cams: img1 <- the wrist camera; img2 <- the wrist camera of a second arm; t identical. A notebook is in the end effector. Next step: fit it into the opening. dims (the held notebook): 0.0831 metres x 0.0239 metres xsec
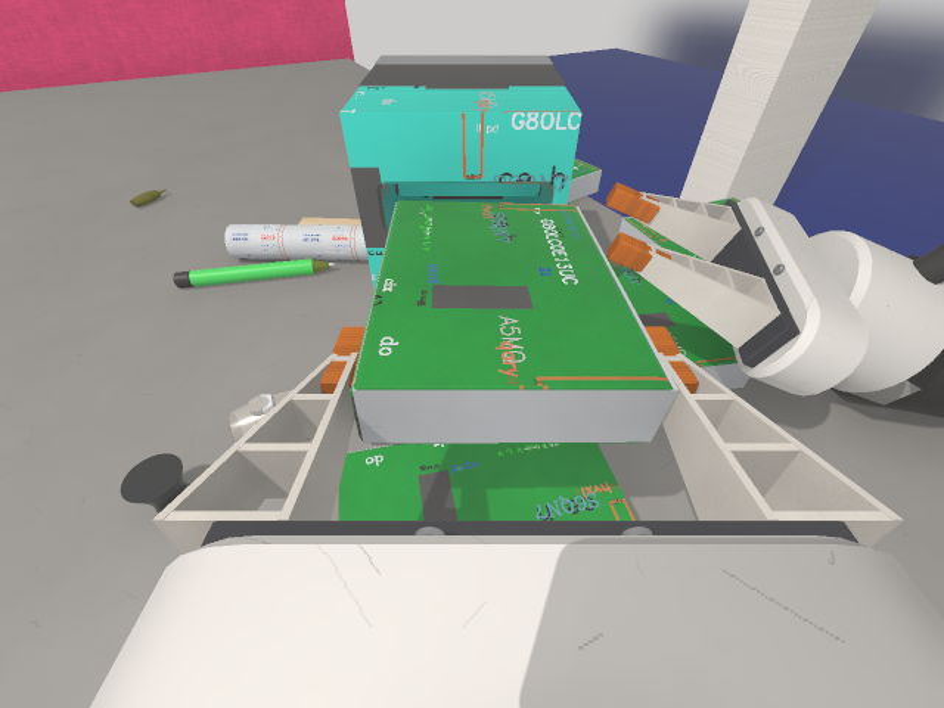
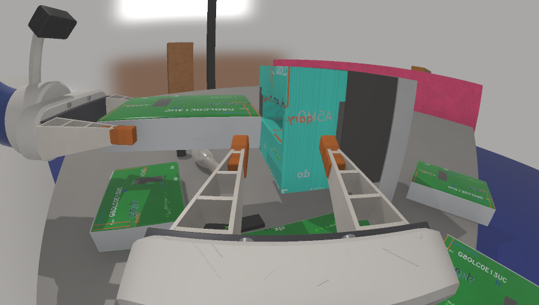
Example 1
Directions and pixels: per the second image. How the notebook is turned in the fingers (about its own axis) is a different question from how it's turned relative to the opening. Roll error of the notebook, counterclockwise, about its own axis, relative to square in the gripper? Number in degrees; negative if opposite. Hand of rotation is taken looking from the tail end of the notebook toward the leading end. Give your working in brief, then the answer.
Across its leading end, its midline runs from (249, 129) to (251, 103)
Square in the fingers, that would run from (249, 129) to (250, 103)
So it's rolled about 2° clockwise
=> -2

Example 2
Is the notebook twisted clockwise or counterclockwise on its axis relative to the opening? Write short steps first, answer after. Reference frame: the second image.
Across its leading end, its midline runs from (249, 129) to (251, 103)
Matched to the opening, that would run from (249, 129) to (250, 103)
So it's rolled about 2° clockwise
=> Clockwise

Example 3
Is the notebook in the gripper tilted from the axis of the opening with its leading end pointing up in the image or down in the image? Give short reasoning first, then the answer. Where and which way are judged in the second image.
Leading end at (250, 116)
50 mm back along its center line: (190, 117)
If it were straight, that would be at (190, 119)
The difference has a component of 1.7 px up in the image
At about 1.21 px/mm, that's 1.7 / 1.21 = 1.4 mm
Its tail end leans asin(1.4 / 50) = 2° that way, so its leading end points down in the image
=> Down

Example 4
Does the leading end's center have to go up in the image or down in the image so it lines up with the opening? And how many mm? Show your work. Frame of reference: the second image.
Leading end at (250, 116), opening at (269, 114)
Gap along the axis ≈ 18.5 mm
Pushed straight in, it lands at (271, 116)
Its miss has a component of 1.7 px down in the image
Scale that way ≈ 1.14 px/mm
Offset = 1.7 / 1.14 = 1.5 mm
=> 1.5 mm up

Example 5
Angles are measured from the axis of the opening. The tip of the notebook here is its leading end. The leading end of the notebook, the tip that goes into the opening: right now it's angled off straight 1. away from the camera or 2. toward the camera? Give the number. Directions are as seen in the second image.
1

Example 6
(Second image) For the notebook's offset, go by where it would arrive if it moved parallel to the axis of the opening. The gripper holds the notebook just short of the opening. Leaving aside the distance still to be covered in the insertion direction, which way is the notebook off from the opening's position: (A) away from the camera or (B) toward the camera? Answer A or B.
B

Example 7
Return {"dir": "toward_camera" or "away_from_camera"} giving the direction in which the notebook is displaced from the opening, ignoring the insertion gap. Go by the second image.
{"dir": "toward_camera"}
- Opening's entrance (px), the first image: (467, 210)
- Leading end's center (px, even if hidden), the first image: (485, 227)
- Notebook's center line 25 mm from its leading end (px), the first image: (489, 253)
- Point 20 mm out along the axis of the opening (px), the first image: (467, 229)
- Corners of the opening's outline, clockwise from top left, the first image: (378, 184), (555, 184), (549, 233), (386, 233)
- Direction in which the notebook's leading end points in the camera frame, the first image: [-0.04, -0.67, 0.74]
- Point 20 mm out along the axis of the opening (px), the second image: (247, 115)
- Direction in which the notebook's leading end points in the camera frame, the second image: [0.97, -0.03, 0.25]
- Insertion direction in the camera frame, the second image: [0.98, -0.05, 0.20]
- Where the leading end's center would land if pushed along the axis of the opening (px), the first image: (484, 209)

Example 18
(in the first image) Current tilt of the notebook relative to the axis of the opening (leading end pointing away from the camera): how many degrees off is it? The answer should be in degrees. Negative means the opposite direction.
2

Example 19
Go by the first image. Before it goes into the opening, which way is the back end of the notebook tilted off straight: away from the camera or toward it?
The back end is tilted 2° toward the camera.
